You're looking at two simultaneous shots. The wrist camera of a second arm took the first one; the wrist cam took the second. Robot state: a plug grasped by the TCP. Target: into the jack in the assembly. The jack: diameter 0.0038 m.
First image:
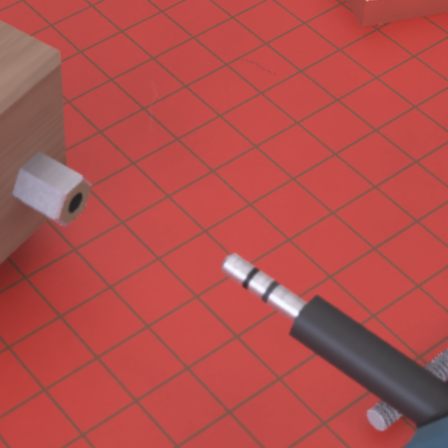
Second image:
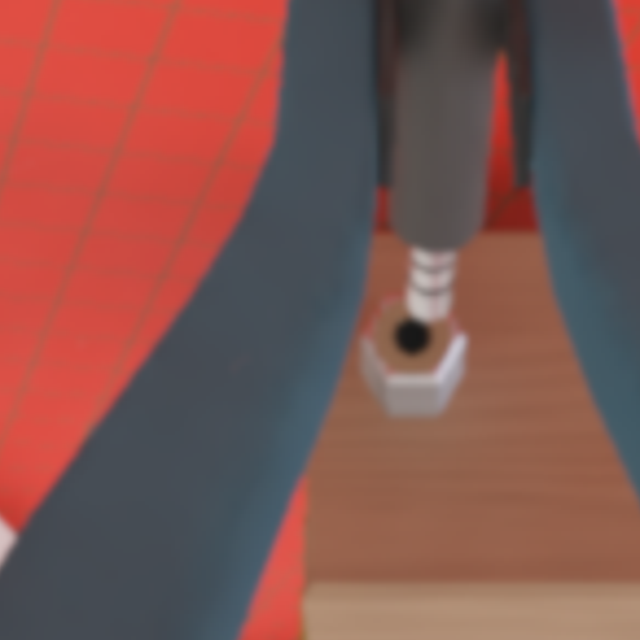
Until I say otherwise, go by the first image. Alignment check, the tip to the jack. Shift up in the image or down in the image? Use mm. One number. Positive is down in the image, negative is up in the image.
+3.8

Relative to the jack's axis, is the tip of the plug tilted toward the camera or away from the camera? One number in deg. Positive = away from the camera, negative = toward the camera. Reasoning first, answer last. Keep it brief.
If it were straight, the plug would be seen about 71° from end-on
It's seen about 75° from end-on
Its rear end leans 75 - 71 = 4° away from the camera, so its tip points toward the camera
Answer: -4

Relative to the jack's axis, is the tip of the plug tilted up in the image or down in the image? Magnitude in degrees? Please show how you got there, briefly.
Tip at [226, 261]
30 mm back along its center line: [398, 380]
If it were straight, that would be at [406, 362]
The difference has a component of 19.3 px down in the image
At about 7.2 px/mm, that's 19.3 / 7.2 = 2.7 mm
Its rear end leans asin(2.7 / 30) = 5° that way, so its tip points up in the image
Answer: 5 deg up

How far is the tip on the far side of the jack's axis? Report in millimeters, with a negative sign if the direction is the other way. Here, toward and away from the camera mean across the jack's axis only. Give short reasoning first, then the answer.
The first image: tip at [226, 261], jack at [75, 202]
The second image: tip at [429, 302], jack at [412, 336]
Let g be the gap along the axis, d the offset away from the first image's camera, and s the offset downward in the first image
s ≈ -3.8 mm
In the first image it looks 23.7 mm out along the axis: 0.9 g + 0.44 d = 23.7
In the second image it looks 2.6 mm out along the axis: 0.34 g + 0.76 d + 0.55 s = 2.6
Solving: g = 29.8 mm, d = -7.2 mm
Answer: -7.2

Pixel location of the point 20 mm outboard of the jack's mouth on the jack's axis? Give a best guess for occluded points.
[174, 260]

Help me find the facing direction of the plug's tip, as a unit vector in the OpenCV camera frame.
[-0.76, -0.53, 0.37]

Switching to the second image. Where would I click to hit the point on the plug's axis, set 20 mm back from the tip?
[438, 168]

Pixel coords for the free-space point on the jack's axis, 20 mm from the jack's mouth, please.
[413, 251]

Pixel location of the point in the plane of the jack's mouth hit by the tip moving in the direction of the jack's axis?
[425, 426]

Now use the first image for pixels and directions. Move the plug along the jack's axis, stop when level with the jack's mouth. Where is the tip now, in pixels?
[69, 172]
